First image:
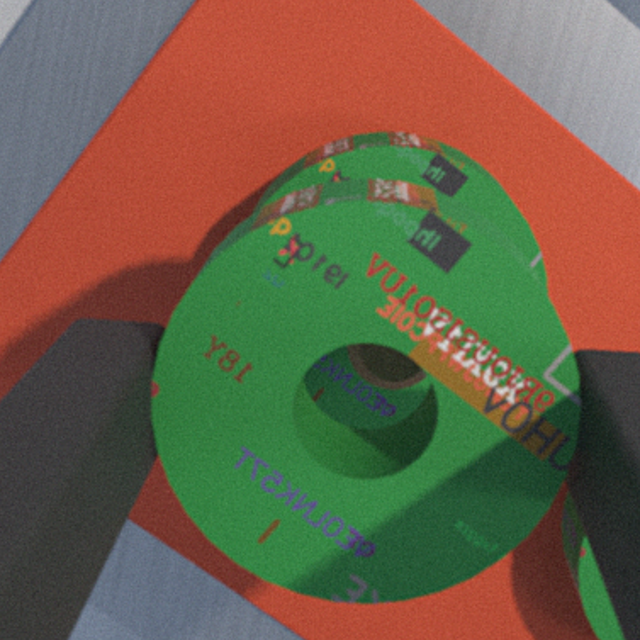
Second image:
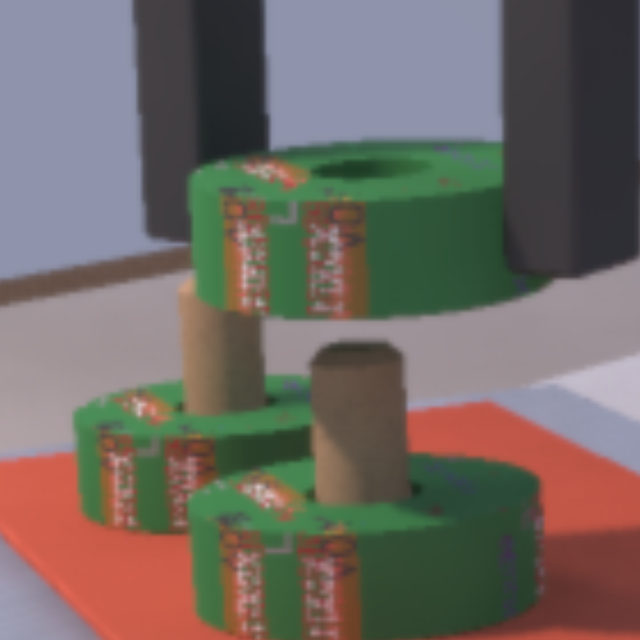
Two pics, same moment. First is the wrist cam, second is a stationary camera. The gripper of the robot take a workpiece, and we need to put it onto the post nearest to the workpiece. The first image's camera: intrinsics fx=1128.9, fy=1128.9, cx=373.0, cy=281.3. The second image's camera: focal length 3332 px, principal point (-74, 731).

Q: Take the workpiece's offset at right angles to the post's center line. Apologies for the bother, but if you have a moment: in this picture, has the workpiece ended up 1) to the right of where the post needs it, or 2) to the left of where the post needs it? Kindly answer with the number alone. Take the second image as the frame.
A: 1
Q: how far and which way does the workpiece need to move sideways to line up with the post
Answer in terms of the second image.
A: 3.1 mm left
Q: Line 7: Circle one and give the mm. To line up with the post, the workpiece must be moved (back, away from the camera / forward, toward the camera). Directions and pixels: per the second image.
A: Back, away from the camera, 2.8 mm
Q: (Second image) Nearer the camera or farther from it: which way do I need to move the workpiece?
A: Farther from it.
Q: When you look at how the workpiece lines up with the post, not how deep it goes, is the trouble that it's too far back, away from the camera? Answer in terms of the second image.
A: No
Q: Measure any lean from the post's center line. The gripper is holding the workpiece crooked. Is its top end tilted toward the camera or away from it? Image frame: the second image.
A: toward
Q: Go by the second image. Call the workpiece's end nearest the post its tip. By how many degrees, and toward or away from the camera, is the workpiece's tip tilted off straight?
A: 2.1 degrees, away from the camera.
